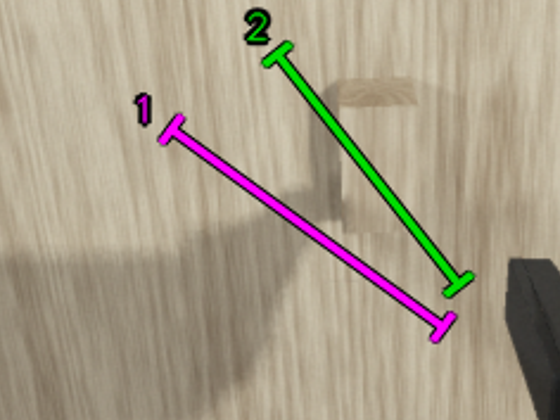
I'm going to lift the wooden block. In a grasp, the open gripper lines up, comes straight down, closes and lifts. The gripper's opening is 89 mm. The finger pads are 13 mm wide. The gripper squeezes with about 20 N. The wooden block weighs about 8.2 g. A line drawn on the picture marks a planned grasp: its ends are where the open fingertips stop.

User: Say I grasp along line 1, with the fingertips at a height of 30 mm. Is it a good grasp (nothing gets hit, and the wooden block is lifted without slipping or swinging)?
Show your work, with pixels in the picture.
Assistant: Open fingertips: (171, 129) and (443, 327)
Way in: clear.
Between the pads: nothing. They close 11 mm short of it.
Answer: No
